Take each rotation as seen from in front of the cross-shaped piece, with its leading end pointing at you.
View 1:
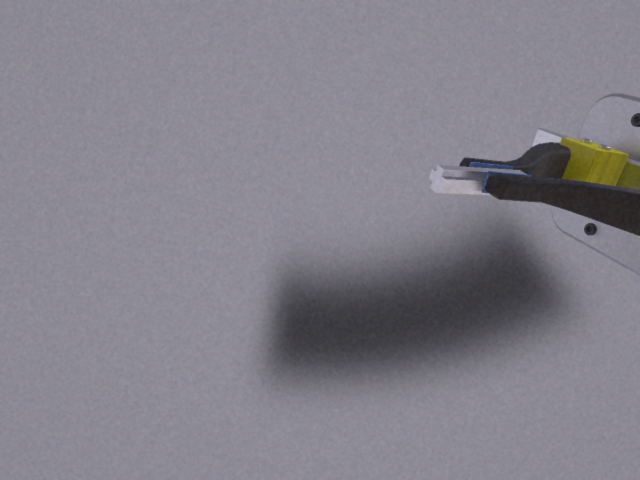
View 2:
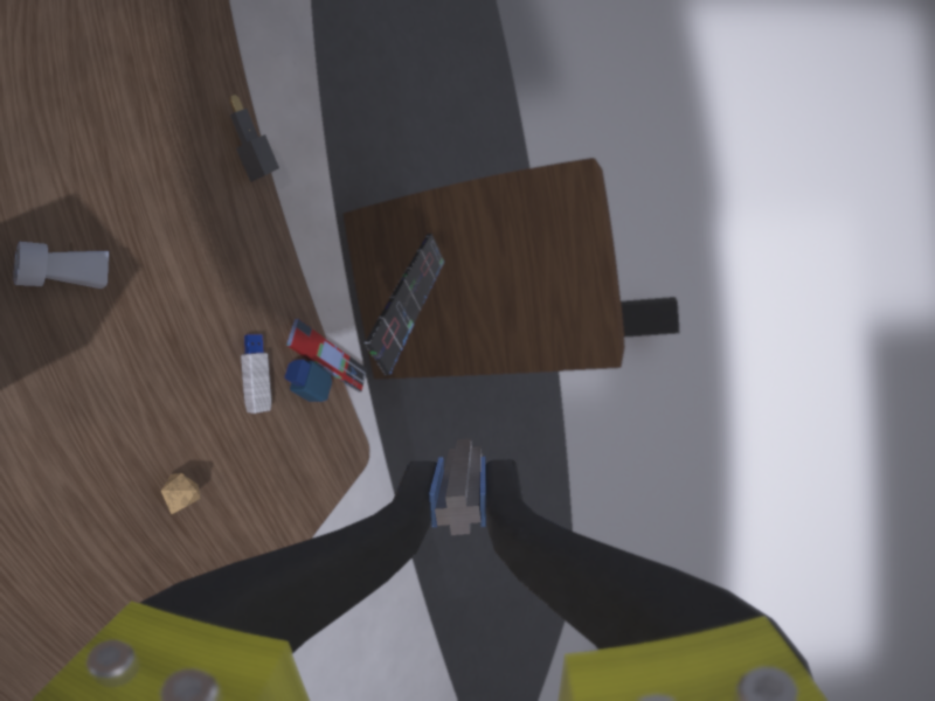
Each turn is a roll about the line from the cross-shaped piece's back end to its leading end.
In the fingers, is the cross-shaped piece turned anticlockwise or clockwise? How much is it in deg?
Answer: clockwise, 5 degrees
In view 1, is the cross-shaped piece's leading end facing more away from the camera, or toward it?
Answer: toward
